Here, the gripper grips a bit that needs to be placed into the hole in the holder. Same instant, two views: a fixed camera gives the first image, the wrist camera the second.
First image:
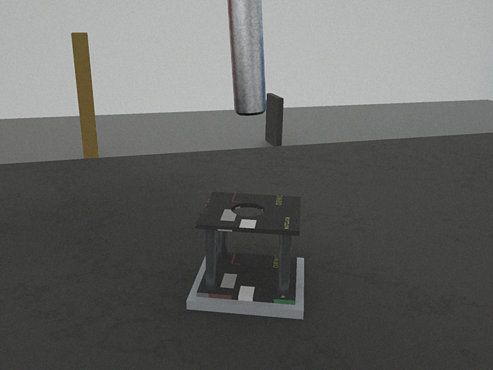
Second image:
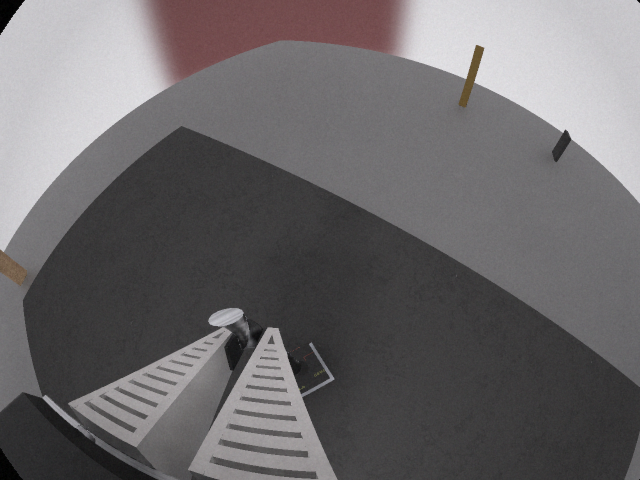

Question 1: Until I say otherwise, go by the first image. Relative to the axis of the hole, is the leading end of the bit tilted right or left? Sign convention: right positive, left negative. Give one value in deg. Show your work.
Leading end at (250, 113)
30 mm back along its center line: (246, 34)
If it were straight, that would be at (252, 34)
The difference has a component of 6.0 px left
At about 2.65 px/mm, that's 6.0 / 2.65 = 2.3 mm
Its tail end leans asin(2.3 / 30) = 4° that way, so its leading end points right
=> 4

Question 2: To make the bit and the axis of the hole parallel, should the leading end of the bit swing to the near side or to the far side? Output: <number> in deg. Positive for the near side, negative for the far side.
-1

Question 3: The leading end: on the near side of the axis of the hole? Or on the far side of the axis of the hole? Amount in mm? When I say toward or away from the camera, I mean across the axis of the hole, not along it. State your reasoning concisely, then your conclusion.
Leading end at (250, 113), hole at (248, 209)
Gap along the axis ≈ 42.0 mm
Pushed straight in, it lands at (248, 210)
Its miss has a component of 1.2 px to the near side
Scale that way ≈ 0.91 px/mm
Offset = 1.2 / 0.91 = 1.3 mm
=> near side, 1.3 mm
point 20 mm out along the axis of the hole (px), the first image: (248, 165)
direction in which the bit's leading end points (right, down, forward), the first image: [0.06, 0.95, 0.32]
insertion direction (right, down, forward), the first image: [-0.02, 0.94, 0.33]
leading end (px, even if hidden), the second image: (293, 367)
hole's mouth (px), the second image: (300, 368)
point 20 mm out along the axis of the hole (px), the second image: (298, 367)
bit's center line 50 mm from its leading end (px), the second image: (278, 357)
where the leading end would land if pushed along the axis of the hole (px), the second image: (299, 369)
